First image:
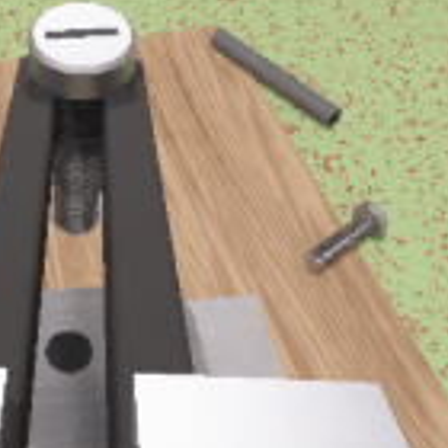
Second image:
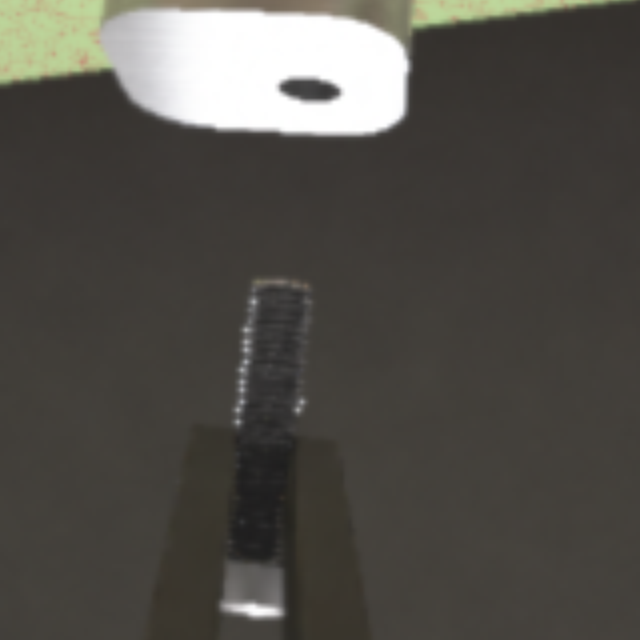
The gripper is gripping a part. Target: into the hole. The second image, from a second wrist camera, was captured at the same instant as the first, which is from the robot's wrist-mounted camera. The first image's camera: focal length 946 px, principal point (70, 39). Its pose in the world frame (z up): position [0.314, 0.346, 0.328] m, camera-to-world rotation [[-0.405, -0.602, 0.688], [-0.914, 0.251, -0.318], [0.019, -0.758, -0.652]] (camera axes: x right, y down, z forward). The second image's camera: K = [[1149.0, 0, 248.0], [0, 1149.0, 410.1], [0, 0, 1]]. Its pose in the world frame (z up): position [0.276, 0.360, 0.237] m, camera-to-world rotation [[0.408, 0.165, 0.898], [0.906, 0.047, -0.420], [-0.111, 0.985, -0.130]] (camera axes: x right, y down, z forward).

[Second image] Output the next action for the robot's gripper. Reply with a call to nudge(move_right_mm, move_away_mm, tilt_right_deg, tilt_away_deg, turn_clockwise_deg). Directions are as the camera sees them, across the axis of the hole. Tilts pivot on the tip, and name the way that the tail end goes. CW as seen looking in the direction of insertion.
nudge(0.7, -12.1, 0, 0, 0)
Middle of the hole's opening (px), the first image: (69, 351)
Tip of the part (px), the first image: (75, 217)
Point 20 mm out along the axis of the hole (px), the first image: (71, 282)
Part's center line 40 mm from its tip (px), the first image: (82, 34)
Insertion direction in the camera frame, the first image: [-0.02, 0.76, 0.65]
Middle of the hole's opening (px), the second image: (309, 90)
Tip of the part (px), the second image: (282, 287)
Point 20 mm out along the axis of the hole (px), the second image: (291, 254)
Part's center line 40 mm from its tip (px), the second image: (246, 607)
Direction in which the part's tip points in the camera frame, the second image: [0.11, -0.99, 0.13]
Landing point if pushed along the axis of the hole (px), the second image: (299, 128)
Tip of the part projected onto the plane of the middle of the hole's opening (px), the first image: (73, 291)
